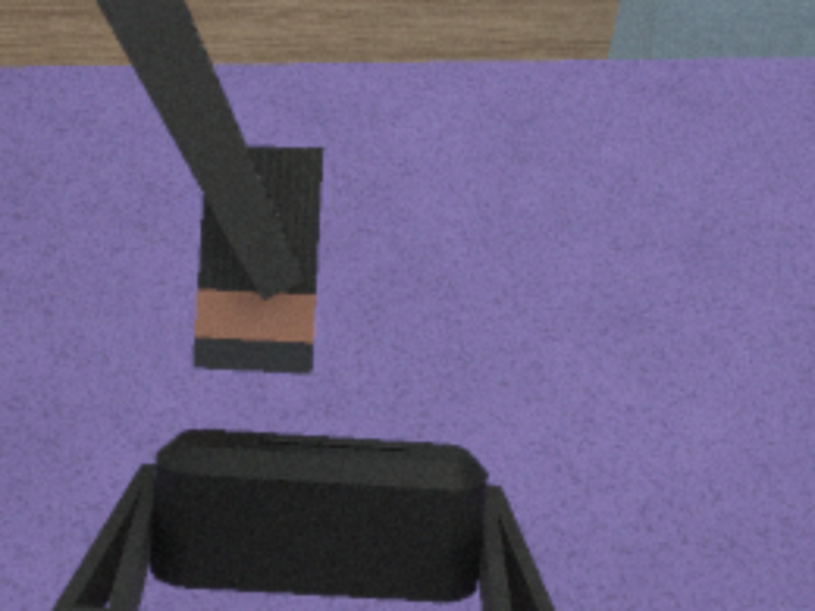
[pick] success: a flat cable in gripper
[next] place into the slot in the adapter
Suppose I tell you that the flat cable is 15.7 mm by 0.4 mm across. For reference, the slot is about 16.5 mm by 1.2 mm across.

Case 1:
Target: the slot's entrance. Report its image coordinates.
[334, 444]
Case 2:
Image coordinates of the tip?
[251, 371]
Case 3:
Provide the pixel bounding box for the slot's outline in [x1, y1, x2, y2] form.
[262, 437, 406, 450]
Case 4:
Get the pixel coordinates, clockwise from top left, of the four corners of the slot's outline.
[263, 437], [406, 446], [406, 450], [262, 442]
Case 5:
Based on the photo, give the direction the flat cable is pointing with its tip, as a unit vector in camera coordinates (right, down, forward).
[-0.04, 0.99, -0.13]
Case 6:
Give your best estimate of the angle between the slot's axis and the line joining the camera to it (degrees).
67°
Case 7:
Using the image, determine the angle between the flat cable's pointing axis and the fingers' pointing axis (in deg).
29°
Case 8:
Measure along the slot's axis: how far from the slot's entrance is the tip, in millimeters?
1.2 mm
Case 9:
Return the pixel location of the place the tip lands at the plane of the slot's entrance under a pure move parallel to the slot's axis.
[251, 380]
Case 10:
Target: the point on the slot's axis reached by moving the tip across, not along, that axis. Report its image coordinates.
[335, 434]
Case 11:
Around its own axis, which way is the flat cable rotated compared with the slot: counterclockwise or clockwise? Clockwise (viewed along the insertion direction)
clockwise
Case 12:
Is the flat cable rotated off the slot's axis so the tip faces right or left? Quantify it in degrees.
right, 1°
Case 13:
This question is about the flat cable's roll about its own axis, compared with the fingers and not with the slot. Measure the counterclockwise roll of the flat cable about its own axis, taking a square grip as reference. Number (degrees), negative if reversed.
-12
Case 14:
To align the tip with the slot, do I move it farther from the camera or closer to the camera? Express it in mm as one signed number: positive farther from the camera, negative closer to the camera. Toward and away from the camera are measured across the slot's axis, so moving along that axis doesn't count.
-19.1
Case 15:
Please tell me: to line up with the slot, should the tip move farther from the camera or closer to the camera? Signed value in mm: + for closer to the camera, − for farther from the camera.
19.1
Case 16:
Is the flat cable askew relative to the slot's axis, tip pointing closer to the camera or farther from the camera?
closer
